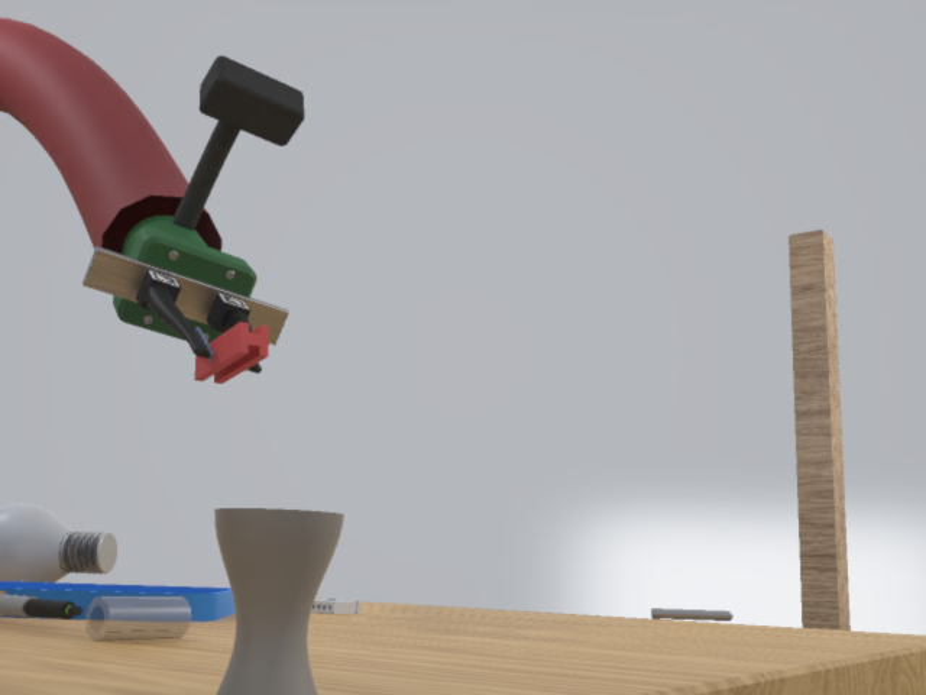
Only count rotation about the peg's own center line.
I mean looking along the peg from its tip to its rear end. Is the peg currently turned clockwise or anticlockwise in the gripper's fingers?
anticlockwise
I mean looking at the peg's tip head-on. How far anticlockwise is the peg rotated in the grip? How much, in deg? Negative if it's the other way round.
8
